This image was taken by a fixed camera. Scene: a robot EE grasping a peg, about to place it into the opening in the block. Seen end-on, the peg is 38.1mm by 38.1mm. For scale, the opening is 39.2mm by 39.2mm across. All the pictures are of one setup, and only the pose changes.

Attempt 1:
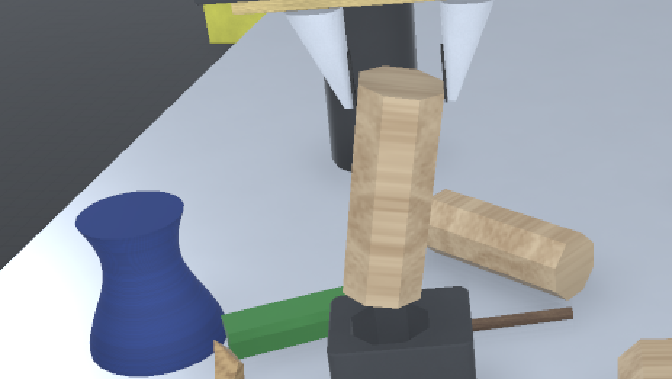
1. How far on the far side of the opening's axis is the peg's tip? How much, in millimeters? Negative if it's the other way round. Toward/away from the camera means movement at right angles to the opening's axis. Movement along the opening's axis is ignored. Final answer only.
4.3
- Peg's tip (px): (381, 287)
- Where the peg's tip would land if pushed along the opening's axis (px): (385, 318)

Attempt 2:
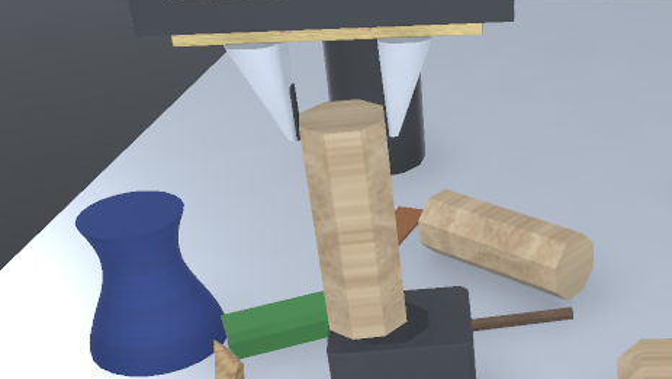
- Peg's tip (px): (368, 317)
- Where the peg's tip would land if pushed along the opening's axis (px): (368, 323)

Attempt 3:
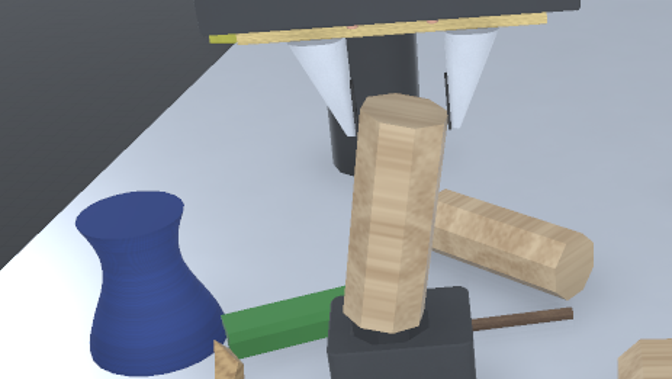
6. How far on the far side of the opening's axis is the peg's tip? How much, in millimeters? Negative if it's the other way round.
1.2
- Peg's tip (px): (384, 311)
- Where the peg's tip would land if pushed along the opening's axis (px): (385, 321)

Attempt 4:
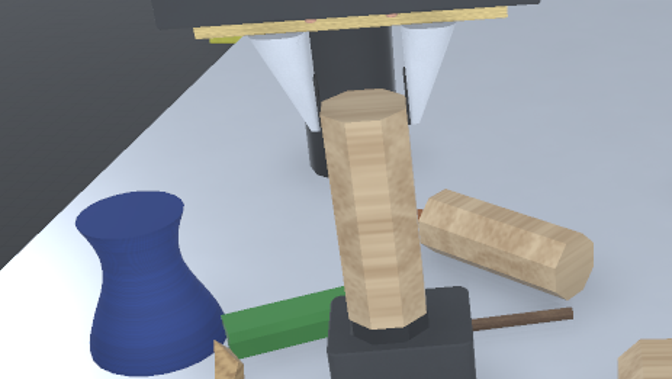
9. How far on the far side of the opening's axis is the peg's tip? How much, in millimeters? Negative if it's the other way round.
0.0
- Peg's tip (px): (387, 308)
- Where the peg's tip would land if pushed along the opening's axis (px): (389, 322)

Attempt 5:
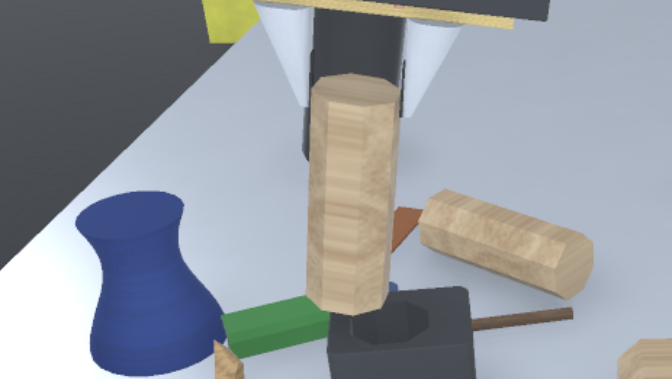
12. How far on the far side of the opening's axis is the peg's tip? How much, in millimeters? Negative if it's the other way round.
7.6
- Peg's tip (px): (347, 294)
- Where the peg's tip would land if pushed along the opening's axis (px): (351, 319)

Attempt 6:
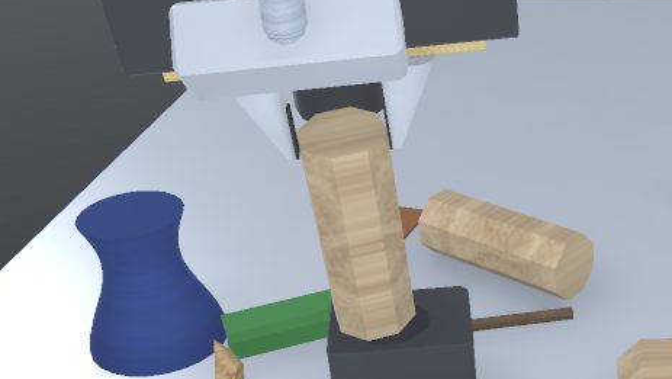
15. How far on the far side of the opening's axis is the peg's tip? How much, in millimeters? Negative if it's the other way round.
3.6
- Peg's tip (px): (375, 313)
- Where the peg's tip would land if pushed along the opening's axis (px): (376, 320)

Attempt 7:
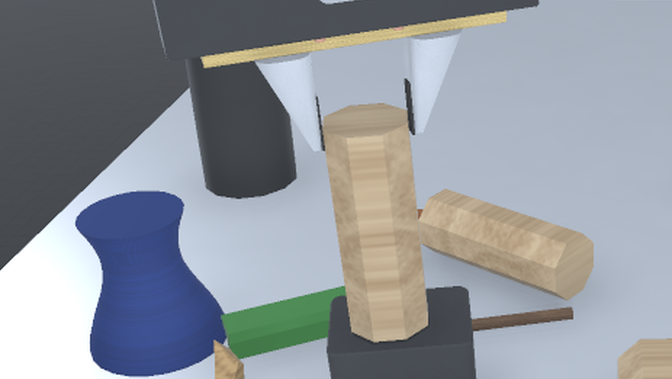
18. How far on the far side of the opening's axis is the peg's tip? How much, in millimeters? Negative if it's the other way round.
0.1
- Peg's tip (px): (390, 320)
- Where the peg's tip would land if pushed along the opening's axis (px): (390, 322)

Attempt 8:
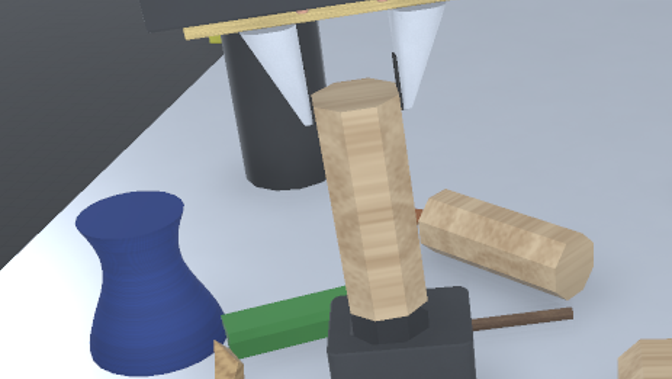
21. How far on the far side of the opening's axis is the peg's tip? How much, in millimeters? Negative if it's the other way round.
0.3
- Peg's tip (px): (387, 299)
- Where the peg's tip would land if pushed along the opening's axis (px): (390, 322)
